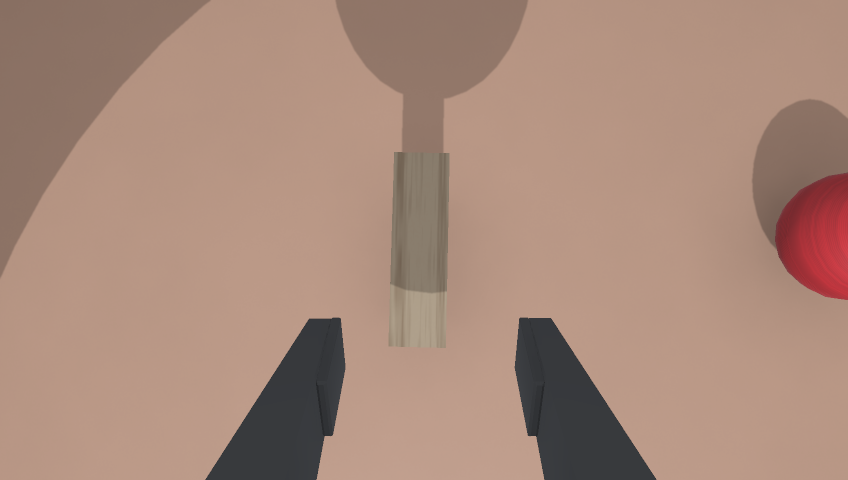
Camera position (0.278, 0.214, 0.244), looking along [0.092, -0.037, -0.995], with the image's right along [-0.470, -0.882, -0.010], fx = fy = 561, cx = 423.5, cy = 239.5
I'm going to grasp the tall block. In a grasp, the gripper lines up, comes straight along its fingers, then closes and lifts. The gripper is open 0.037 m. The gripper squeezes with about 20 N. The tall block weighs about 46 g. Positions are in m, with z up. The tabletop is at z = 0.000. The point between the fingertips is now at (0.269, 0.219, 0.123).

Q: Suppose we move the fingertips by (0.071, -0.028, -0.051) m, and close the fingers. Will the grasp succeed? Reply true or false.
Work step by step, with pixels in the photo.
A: Open fingertips: (344, 86) and (460, 86)
Their height above the table: 0.071 m
Way in: clear.
Between the pads: nothing. They close 0.008 m to the side of it.
Answer: false
